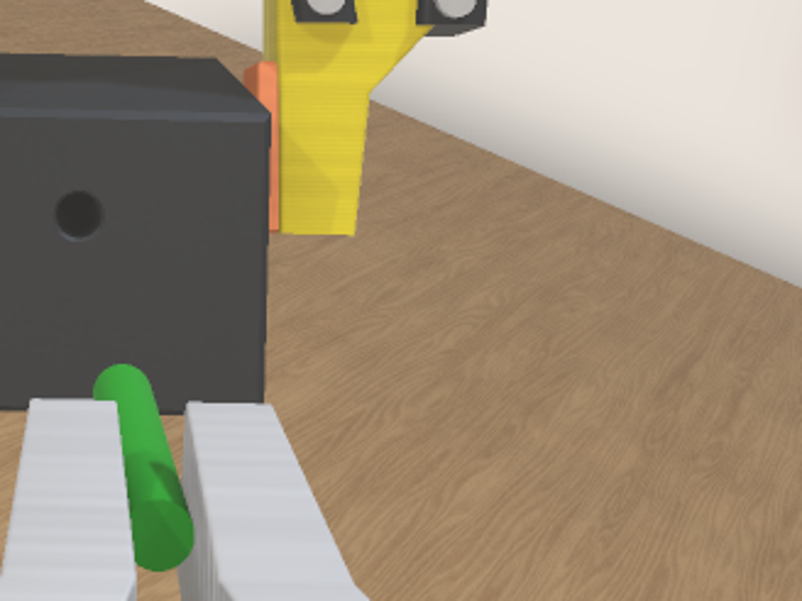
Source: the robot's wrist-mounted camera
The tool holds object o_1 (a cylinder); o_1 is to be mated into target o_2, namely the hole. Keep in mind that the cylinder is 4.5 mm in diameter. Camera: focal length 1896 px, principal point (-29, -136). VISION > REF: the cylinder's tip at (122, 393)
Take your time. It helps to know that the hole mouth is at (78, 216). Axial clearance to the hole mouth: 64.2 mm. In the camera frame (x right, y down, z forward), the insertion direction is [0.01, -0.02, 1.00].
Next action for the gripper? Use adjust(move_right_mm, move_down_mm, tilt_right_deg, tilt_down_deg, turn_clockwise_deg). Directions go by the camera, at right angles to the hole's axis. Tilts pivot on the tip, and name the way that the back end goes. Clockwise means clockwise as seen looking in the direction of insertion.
adjust(0.0, -0.2, 0, 0, 0)
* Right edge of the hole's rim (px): (101, 216)
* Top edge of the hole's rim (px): (78, 193)
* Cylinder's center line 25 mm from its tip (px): (152, 512)
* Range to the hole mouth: 21.3 cm
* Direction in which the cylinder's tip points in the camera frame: [0.00, -0.02, 1.00]
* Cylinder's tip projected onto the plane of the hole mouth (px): (78, 217)
